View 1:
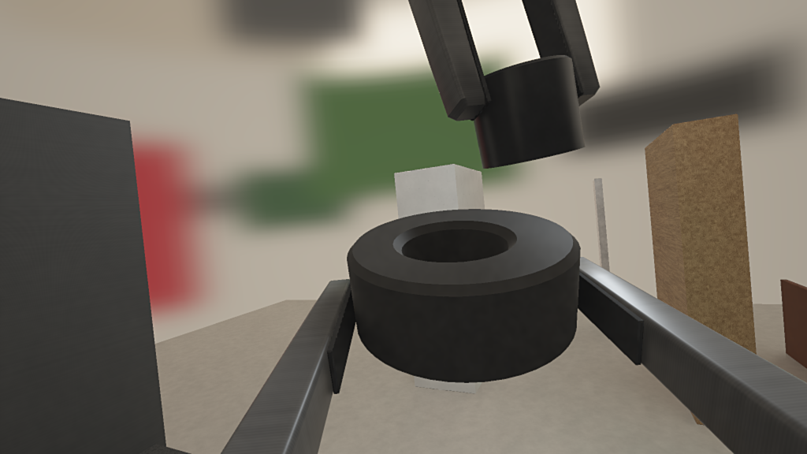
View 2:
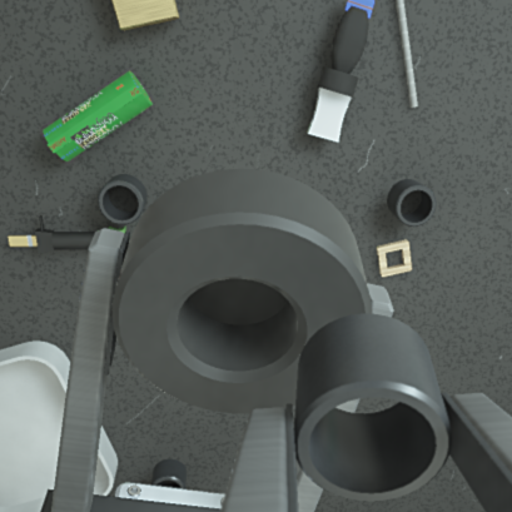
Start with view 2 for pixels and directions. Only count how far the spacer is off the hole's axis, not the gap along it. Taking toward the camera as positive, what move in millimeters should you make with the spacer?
-2.0 mm
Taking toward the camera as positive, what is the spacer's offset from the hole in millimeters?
2.0 mm
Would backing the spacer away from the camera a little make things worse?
No
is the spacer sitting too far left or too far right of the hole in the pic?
too far right
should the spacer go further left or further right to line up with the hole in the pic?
further left
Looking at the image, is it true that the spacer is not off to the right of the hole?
No
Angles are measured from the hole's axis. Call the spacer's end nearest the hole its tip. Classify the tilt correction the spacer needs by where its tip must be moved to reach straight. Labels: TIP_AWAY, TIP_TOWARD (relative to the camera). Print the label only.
TIP_TOWARD
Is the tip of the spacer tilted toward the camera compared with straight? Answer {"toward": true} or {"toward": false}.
{"toward": false}
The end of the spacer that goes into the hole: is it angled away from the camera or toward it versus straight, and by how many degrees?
Away from the camera, 10°
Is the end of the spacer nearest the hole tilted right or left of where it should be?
right
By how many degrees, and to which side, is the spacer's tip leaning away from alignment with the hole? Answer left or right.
5 degrees, right
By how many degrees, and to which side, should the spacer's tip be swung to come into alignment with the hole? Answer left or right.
5 degrees, left
